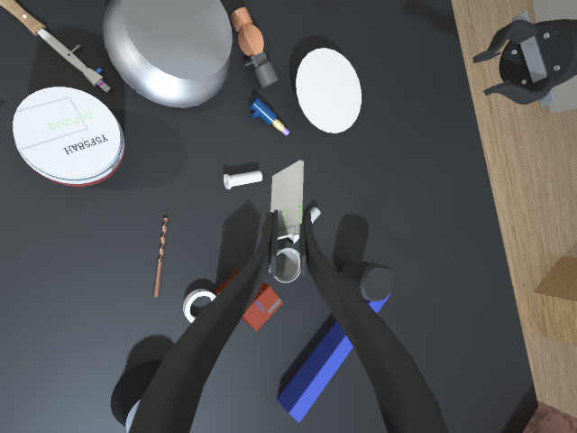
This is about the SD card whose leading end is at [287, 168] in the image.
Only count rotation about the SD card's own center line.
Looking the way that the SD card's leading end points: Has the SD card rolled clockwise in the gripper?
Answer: Yes
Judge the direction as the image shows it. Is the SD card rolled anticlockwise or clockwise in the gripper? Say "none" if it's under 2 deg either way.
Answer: Clockwise
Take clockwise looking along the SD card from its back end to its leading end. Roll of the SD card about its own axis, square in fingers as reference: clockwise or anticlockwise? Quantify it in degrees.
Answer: 31.9 deg clockwise
